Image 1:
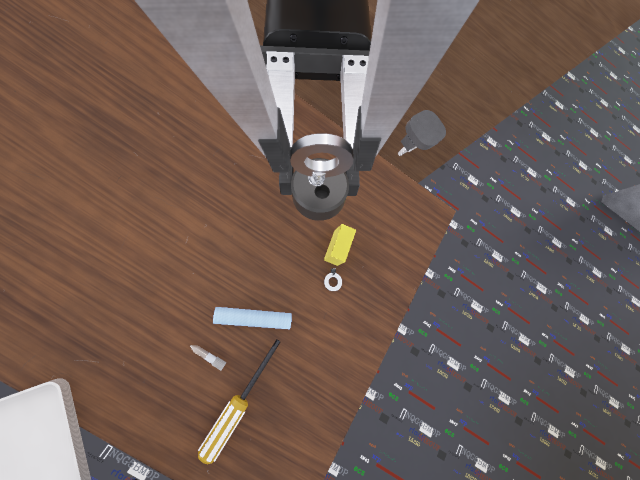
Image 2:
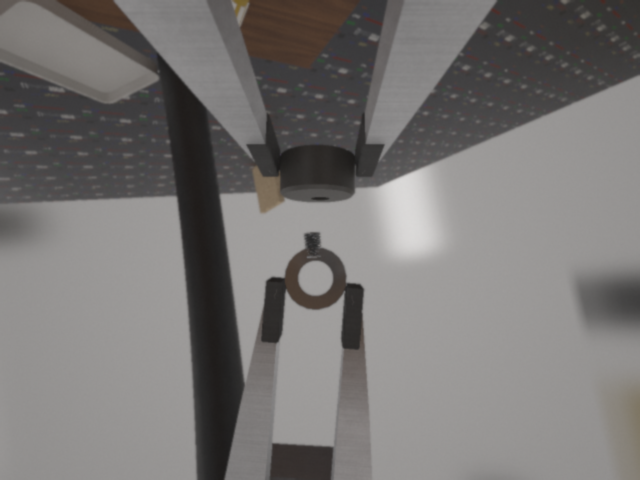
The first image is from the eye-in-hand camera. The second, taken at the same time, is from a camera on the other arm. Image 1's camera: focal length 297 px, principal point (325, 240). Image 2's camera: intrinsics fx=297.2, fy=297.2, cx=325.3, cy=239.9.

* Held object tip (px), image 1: (316, 179)
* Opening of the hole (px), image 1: (322, 191)
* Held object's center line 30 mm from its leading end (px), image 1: (325, 142)
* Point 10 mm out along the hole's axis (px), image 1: (323, 184)
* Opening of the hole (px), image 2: (320, 198)
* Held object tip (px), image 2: (311, 233)
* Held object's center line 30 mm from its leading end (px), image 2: (317, 302)
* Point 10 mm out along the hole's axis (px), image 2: (320, 221)
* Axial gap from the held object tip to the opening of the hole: 15.3 mm
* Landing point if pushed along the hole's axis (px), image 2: (312, 198)
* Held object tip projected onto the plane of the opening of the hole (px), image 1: (315, 191)

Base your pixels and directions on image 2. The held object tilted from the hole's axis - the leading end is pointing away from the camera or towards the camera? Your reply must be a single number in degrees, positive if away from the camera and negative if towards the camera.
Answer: 3

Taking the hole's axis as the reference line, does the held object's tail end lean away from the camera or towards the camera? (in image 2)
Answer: Towards

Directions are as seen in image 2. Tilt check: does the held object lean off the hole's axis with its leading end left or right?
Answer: Left

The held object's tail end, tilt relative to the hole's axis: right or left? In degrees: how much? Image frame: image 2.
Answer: Right, 5°
